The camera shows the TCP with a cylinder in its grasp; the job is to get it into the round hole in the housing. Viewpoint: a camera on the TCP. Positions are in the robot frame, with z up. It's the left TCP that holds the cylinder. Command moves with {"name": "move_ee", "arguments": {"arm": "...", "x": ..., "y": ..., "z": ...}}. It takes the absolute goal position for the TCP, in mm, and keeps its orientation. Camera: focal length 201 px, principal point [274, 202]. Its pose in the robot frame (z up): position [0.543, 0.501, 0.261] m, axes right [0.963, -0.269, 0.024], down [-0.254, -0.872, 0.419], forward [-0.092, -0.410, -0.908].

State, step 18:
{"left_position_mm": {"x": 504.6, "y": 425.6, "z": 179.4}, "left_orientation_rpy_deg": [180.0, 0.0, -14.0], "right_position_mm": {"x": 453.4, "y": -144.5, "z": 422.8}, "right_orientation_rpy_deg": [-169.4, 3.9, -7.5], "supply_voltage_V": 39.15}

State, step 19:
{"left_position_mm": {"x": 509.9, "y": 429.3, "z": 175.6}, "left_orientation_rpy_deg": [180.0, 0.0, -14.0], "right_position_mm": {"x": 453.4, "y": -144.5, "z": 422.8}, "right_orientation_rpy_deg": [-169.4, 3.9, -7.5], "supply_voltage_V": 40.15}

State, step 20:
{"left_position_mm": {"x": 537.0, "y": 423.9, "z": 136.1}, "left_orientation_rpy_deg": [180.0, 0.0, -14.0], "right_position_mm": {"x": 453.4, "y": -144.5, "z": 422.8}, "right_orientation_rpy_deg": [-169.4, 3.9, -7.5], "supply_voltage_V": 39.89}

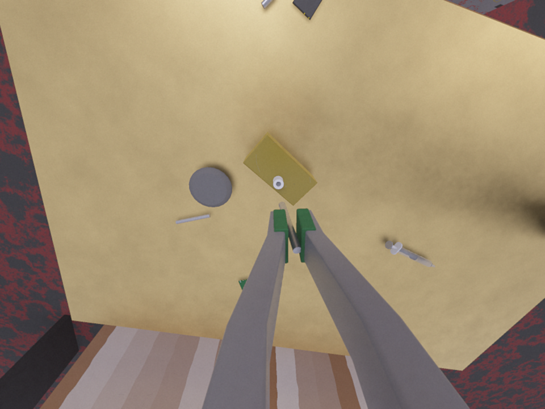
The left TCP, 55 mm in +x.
{"name": "move_ee", "arguments": {"arm": "left", "x": 592.0, "y": 423.9, "z": 136.1}}
